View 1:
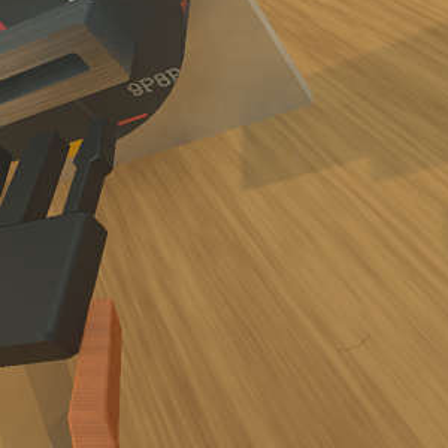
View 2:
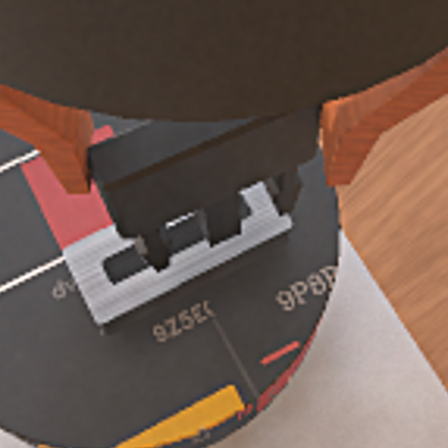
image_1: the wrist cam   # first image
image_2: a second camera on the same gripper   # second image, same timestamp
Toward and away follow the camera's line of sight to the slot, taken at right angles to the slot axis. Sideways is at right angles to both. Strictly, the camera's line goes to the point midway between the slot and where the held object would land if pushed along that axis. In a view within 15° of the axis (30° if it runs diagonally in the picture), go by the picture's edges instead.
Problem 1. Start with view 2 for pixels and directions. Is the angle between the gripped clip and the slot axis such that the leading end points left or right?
Right
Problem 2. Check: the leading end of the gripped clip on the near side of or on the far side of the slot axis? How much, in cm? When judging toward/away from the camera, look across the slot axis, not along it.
Near side, 0.43 cm
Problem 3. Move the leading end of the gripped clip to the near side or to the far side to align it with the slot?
Far side
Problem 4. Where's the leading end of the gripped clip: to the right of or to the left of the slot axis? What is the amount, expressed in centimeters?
Right, 0.94 cm
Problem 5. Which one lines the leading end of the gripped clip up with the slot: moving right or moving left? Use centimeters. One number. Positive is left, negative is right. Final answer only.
0.94
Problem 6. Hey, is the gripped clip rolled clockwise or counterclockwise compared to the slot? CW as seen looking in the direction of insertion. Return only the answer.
Clockwise
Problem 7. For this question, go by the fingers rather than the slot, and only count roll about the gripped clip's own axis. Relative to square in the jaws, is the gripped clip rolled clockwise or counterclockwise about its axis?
Counterclockwise
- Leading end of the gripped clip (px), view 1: (50, 139)
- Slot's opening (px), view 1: (21, 84)
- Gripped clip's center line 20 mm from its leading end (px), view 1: (20, 220)
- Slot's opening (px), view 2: (177, 237)
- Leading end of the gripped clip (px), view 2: (220, 229)
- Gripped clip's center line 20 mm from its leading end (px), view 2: (214, 188)
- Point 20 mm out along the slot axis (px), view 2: (172, 201)
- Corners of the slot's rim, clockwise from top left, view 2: (99, 261), (240, 191), (254, 214), (112, 286)
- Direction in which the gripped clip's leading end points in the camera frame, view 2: [0.08, 0.40, 0.91]
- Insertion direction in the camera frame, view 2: [0.03, 0.40, 0.92]
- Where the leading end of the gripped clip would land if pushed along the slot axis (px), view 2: (220, 251)
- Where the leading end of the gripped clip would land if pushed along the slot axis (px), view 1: (64, 95)
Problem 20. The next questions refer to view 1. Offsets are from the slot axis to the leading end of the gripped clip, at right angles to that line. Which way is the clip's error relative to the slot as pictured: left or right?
Right
